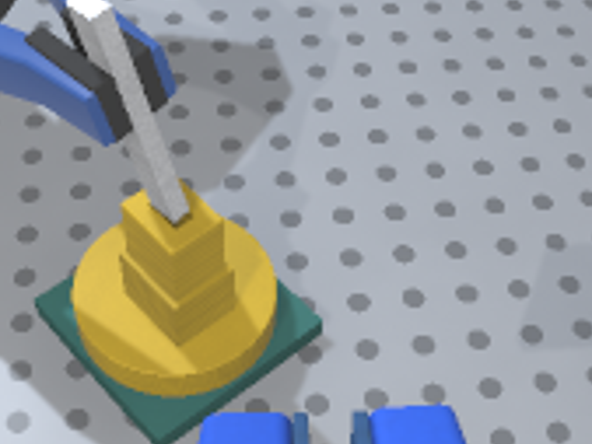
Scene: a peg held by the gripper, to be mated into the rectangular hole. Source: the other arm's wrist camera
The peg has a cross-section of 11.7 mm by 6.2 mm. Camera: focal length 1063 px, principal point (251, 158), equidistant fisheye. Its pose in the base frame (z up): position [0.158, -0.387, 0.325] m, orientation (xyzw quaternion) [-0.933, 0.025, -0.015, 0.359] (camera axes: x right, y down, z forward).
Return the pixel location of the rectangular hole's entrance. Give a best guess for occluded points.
(171, 210)
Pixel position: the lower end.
(170, 206)
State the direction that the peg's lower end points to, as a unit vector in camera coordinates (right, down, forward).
[0.20, 0.65, 0.73]
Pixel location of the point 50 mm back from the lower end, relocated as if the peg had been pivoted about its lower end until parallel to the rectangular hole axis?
(161, 89)
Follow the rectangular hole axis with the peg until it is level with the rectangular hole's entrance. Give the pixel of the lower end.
(170, 212)
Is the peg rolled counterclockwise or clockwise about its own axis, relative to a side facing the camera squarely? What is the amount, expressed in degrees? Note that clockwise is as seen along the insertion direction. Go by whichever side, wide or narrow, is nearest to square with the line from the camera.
Can't tell exactly from this view: probably between 2 degrees clockwise and 27 degrees counterclockwise. I'd look again from closer, or from another side.
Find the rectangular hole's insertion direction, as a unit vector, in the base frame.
[0.00, 0.00, -1.00]
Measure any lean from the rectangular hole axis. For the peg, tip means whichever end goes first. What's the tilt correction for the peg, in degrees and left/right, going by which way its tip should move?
12° left
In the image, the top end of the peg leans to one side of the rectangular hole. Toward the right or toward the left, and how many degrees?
Toward the left, 12°
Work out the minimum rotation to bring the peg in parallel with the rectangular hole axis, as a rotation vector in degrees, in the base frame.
[0, 12, 0]
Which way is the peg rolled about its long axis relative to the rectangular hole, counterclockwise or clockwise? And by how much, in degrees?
Unclear from this view: probably between 3 degrees clockwise and 25 degrees counterclockwise. A closer look or another angle would help.
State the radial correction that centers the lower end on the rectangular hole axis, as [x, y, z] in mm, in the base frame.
[0.4, 0.7, 0.0]
